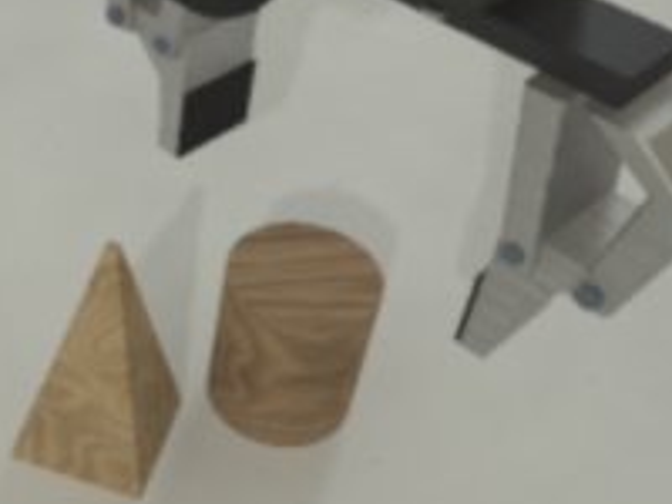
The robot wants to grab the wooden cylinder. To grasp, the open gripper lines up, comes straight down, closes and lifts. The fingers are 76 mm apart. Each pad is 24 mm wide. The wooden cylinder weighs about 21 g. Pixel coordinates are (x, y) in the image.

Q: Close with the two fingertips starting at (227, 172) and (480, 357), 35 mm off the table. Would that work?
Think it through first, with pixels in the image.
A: Way in: clear.
The fingers overlap it by 3 mm from their tips.
Width at the pads: 33 mm
Once gripped, the pads press on it about 5° from head-on.
Weight: about 21 g
Center of mass: (290, 335), 9 mm horizontally from the middle of where it's gripped
The pads can hold that.
Answer: Yes
